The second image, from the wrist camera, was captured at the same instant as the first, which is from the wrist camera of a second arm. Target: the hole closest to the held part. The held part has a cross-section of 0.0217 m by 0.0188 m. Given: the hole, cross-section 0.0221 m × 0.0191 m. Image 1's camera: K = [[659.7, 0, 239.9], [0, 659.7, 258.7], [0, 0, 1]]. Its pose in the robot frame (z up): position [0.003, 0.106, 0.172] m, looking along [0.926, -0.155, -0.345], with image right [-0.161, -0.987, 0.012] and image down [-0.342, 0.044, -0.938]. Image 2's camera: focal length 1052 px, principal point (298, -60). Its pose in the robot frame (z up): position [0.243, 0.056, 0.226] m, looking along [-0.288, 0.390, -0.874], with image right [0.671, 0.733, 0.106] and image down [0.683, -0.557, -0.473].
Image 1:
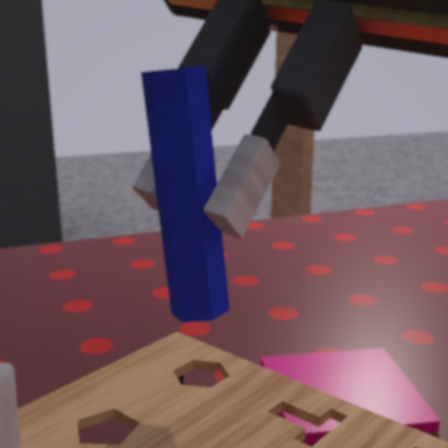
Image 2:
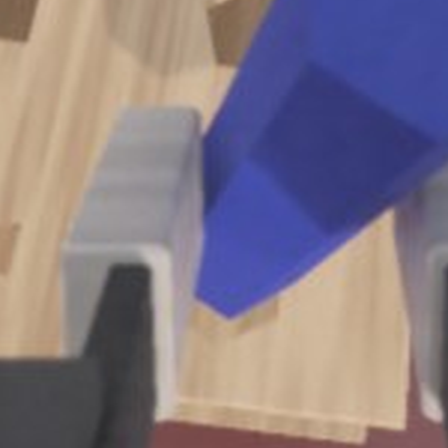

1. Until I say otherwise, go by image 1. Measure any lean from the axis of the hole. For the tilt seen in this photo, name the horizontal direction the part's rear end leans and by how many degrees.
Left, 5.6°

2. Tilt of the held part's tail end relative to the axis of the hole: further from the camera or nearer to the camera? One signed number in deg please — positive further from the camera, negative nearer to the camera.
4.6

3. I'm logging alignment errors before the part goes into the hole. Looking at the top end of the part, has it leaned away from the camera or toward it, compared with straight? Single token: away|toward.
away

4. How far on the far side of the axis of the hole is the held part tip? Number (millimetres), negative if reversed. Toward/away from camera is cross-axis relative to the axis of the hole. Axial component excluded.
0.0

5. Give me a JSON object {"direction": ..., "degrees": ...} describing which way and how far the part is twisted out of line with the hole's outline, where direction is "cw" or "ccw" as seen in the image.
{"direction": "ccw", "degrees": 6.1}

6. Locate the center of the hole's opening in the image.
(201, 373)

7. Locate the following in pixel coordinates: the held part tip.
(200, 311)

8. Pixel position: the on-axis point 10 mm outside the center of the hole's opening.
(201, 349)

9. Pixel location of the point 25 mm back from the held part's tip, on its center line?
(193, 246)

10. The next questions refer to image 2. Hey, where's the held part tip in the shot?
(231, 242)

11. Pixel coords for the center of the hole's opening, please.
(223, 276)

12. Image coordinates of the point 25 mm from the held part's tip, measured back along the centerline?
(266, 200)

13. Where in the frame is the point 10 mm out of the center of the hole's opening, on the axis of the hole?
(226, 264)

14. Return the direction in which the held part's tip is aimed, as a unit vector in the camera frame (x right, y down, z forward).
[-0.23, 0.46, 0.86]

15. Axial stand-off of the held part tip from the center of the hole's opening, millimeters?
25.5 mm

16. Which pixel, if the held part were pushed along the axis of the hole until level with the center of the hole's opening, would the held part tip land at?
(224, 276)

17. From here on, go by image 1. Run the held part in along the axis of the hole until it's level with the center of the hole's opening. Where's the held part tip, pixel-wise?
(201, 373)

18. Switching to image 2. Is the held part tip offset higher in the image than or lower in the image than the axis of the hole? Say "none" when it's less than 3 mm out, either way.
none
